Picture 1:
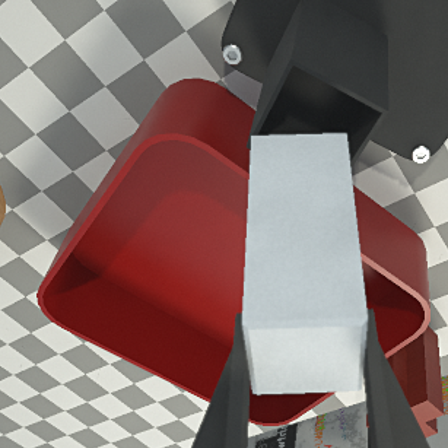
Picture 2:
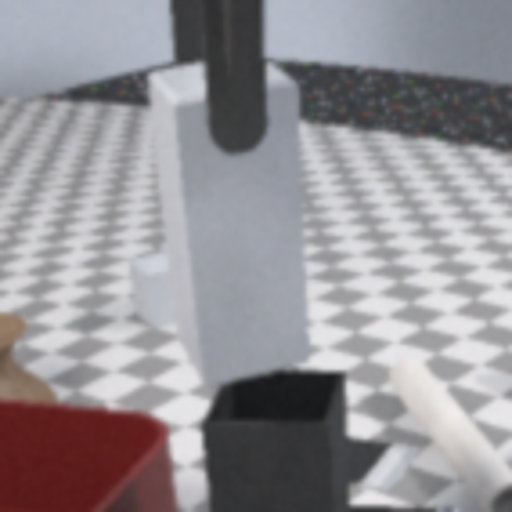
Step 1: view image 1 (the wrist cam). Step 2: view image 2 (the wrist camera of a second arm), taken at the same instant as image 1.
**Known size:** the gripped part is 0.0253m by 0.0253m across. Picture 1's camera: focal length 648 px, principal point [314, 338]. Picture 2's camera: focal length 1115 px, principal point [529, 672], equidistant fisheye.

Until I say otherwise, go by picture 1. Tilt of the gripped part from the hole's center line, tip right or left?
left
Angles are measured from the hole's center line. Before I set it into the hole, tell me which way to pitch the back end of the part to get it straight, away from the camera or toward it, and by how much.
Toward the camera by 2°
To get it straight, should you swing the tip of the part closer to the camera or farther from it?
farther
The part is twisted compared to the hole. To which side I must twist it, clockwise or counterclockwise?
Clockwise
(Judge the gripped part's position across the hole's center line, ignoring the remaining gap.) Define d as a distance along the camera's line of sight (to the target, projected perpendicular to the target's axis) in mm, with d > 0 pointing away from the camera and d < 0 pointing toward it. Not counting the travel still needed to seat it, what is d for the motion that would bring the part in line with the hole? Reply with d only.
-7.0
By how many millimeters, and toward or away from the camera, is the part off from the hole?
7.0 mm away from the camera.
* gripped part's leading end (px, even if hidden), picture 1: [300, 171]
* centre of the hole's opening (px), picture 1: [315, 130]
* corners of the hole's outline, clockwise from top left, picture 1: [293, 65], [382, 113], [334, 186], [251, 146]
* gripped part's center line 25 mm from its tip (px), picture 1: [302, 230]
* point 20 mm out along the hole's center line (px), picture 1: [310, 169]
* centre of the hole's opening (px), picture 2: [275, 395]
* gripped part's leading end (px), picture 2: [242, 352]
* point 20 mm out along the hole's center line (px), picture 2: [271, 317]
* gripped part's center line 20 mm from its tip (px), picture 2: [235, 276]
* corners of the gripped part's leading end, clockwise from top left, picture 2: [183, 342], [273, 320], [304, 363], [208, 387]
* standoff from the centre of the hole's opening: 11.2 mm
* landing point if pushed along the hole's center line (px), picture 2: [245, 395]
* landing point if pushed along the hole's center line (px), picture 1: [303, 150]
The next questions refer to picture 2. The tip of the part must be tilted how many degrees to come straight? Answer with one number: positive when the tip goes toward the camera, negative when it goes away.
+6°
